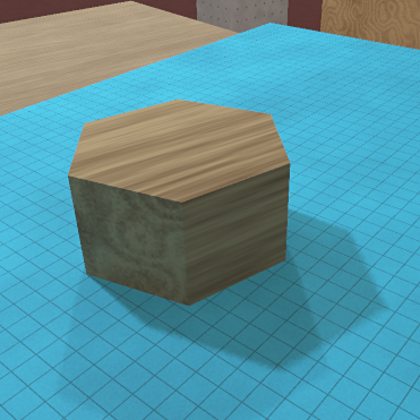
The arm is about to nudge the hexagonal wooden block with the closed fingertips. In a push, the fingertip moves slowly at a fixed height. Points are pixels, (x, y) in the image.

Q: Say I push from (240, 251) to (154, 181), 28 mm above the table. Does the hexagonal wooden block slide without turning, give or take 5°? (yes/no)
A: no

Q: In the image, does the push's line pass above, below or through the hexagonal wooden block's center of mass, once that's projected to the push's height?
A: Below it

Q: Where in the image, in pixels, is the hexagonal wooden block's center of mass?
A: (182, 190)
